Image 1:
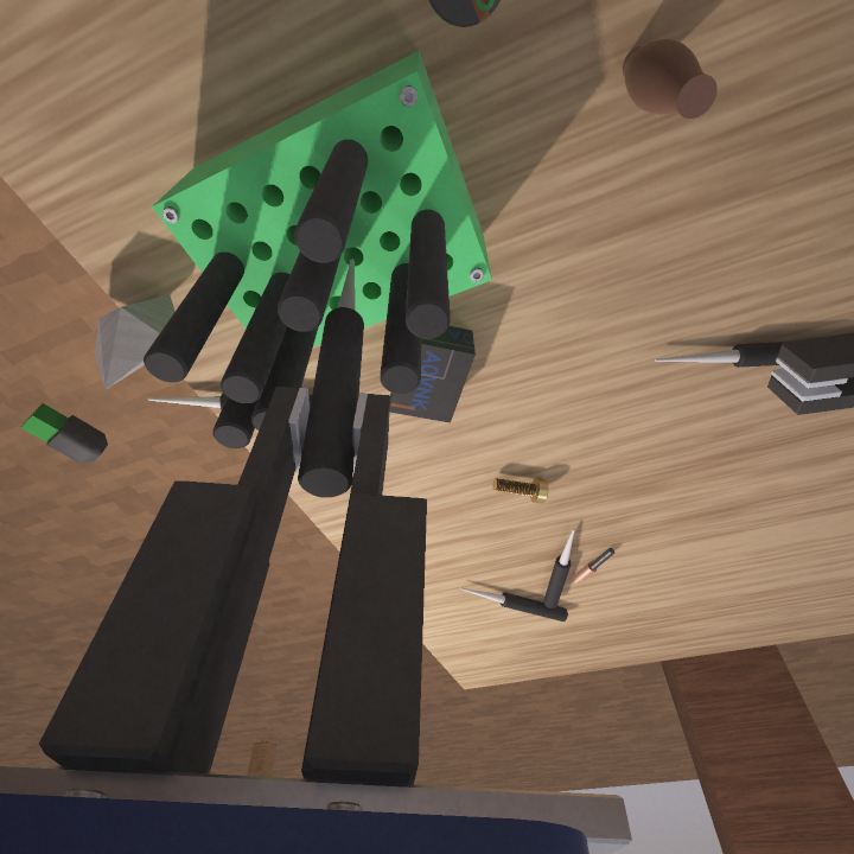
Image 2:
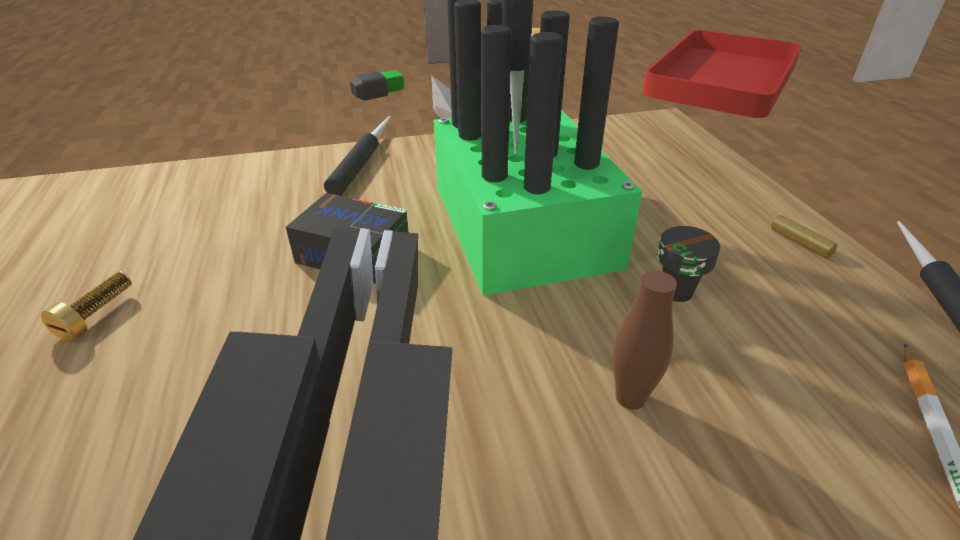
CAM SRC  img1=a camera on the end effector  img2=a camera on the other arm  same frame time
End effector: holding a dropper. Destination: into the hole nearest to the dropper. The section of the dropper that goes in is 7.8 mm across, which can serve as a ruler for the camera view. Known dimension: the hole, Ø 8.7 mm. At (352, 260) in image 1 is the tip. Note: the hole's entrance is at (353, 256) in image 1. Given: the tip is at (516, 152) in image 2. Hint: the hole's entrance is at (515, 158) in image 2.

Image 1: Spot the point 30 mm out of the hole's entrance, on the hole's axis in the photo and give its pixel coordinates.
(345, 290)
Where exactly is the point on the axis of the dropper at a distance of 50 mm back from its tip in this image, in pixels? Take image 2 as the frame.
(516, 62)
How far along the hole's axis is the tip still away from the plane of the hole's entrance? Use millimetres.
3.6 mm
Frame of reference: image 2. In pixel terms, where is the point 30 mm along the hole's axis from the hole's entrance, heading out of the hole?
(517, 106)
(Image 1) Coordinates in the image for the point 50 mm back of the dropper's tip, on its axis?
(344, 325)
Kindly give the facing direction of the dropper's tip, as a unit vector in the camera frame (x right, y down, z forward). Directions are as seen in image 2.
[0.03, 0.76, 0.65]
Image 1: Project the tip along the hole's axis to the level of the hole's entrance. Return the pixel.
(353, 256)
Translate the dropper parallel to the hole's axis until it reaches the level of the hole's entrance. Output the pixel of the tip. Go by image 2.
(515, 158)
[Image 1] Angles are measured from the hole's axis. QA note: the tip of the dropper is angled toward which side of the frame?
Left
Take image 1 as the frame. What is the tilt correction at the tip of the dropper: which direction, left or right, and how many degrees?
Right, 3.0°
